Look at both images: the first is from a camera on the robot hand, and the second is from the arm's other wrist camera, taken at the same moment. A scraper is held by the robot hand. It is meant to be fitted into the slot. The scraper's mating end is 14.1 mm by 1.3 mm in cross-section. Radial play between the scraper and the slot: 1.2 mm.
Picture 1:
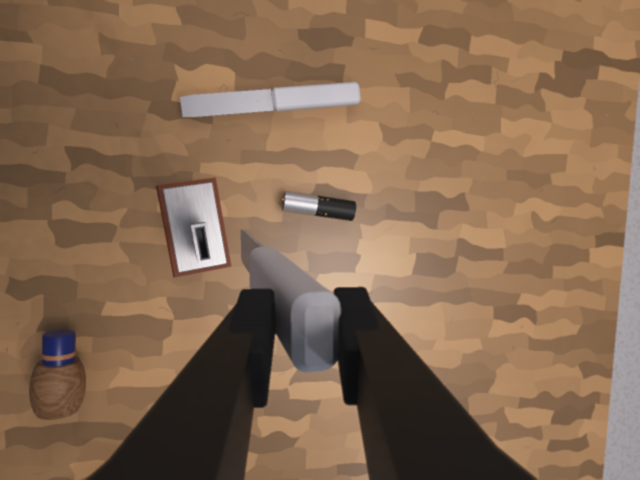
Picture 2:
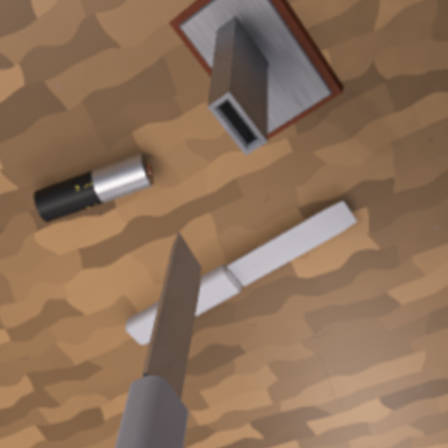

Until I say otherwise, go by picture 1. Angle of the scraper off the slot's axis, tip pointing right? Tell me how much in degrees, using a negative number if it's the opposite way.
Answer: 0.4
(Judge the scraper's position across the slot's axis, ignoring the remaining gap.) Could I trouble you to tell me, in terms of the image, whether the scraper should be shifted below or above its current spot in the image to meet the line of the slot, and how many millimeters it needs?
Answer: Below, 2.6 mm
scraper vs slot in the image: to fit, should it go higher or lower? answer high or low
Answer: low
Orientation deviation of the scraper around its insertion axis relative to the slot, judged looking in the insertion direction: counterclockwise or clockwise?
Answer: clockwise
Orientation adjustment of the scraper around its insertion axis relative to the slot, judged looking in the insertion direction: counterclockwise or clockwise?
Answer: counterclockwise
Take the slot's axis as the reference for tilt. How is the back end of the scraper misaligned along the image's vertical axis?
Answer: Tilted down
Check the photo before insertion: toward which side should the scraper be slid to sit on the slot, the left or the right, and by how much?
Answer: The left, 14.3 mm
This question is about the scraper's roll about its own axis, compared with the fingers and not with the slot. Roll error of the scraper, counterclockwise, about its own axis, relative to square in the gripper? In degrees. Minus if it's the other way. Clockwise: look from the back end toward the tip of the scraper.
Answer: -0.8
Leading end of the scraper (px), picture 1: (241, 243)
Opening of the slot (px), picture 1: (202, 243)
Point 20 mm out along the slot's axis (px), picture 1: (204, 245)
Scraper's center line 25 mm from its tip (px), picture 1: (249, 252)
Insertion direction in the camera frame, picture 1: [-0.29, -0.05, 0.96]
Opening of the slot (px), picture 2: (237, 124)
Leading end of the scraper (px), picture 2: (189, 250)
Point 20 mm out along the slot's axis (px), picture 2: (235, 157)
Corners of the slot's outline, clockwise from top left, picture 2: (218, 108), (227, 102), (256, 140), (247, 146)
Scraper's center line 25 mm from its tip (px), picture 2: (178, 303)
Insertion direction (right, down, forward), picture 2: [0.09, -0.71, 0.70]
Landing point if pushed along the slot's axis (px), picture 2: (202, 148)
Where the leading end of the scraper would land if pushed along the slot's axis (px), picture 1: (229, 238)
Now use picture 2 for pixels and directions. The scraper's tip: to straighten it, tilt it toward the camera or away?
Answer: Toward, by 4.3°.
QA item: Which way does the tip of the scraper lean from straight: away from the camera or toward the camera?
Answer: The tip leans 4.3° away from the camera.
